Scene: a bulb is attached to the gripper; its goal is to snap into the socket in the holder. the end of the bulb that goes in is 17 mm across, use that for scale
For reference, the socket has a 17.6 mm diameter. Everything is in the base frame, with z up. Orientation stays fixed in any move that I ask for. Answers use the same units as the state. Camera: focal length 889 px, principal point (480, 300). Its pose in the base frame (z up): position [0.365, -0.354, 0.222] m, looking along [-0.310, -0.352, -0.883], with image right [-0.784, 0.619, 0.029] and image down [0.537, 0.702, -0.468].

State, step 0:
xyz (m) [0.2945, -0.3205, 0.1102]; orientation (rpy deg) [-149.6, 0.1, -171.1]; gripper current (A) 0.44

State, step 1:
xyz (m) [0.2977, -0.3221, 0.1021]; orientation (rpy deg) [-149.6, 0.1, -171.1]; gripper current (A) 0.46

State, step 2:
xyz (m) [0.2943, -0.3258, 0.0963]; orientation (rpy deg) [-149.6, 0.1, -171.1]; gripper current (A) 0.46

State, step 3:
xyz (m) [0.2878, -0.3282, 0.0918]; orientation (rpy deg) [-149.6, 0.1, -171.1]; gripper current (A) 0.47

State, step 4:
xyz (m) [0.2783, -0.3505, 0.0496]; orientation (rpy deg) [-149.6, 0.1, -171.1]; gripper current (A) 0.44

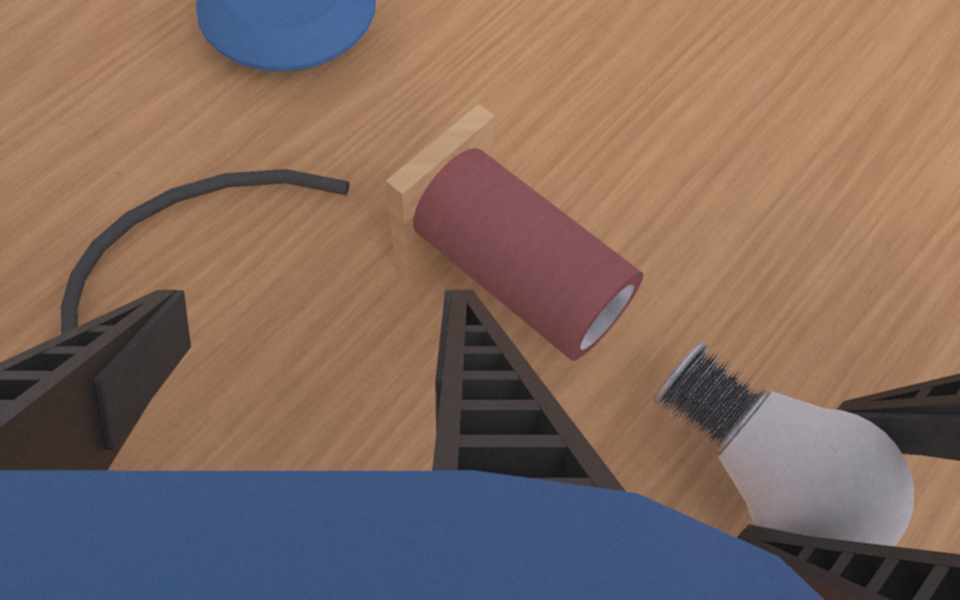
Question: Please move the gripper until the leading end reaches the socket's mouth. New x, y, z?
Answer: [0.2810, -0.3687, 0.0487]

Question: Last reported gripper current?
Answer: 0.44 A
